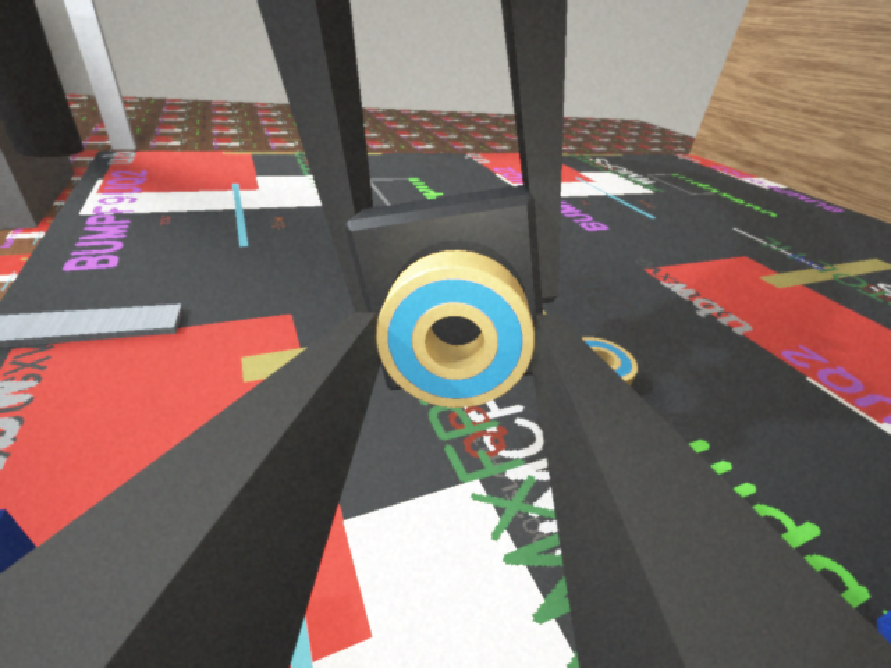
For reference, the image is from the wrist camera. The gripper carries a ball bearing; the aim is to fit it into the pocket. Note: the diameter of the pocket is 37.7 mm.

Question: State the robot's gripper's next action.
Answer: It's lined up and straight, so slide it straight in.
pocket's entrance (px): [458, 307]
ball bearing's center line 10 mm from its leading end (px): [455, 338]
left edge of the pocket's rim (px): [390, 300]
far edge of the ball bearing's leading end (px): [450, 381]
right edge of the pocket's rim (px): [525, 314]
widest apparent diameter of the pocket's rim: 136 px
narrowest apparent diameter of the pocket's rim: 125 px
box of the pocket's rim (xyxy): [390, 240, 526, 366]
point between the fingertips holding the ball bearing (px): [455, 335]
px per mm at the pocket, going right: 3.6
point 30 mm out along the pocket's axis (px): [452, 361]
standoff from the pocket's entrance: 9.0 mm
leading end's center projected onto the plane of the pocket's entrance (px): [458, 307]
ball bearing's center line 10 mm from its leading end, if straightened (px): [455, 338]
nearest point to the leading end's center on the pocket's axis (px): [456, 321]
